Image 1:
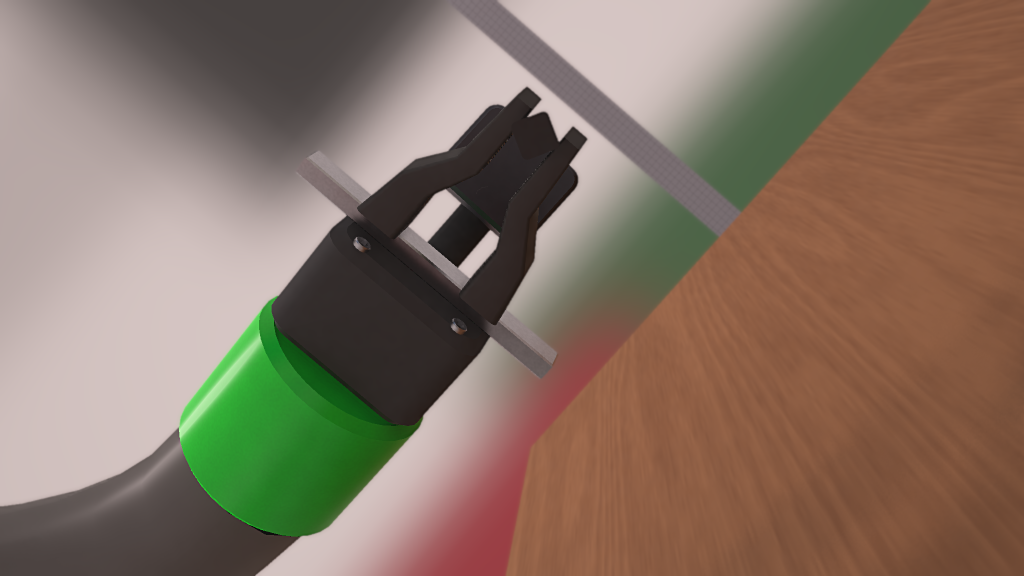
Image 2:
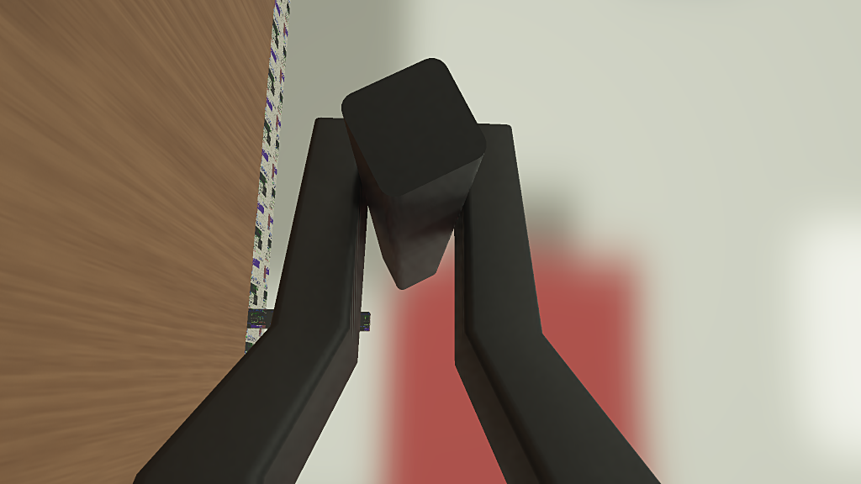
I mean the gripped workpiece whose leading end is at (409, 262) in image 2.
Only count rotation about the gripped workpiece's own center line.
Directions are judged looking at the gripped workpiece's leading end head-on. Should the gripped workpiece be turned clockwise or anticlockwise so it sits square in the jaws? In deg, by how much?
Anticlockwise, 28 degrees
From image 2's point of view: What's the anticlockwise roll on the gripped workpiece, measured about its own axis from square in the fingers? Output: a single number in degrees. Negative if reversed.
28
